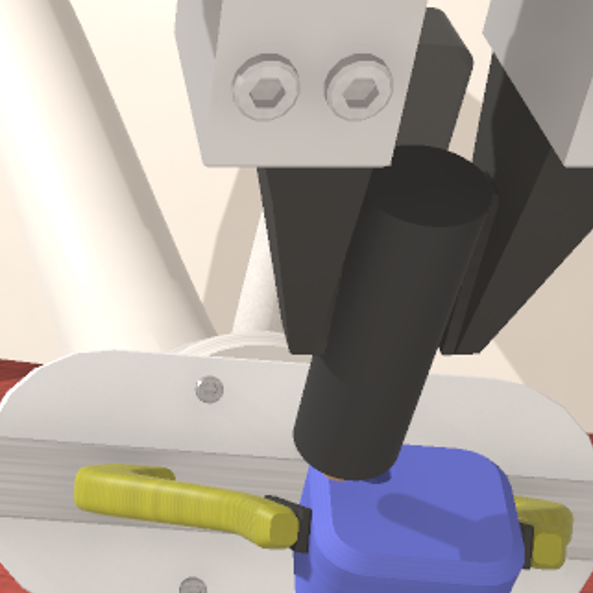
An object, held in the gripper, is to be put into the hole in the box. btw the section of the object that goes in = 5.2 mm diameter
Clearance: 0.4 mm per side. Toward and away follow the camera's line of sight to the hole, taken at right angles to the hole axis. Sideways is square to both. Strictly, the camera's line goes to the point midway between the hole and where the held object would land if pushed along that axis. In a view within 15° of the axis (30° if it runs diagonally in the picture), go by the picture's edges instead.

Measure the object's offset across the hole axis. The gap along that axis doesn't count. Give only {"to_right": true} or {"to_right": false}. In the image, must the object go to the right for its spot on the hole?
{"to_right": true}
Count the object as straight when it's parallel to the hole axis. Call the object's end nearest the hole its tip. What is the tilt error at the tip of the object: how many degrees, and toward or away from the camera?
2° away from the camera
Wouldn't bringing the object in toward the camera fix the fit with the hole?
No
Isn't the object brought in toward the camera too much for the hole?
Yes
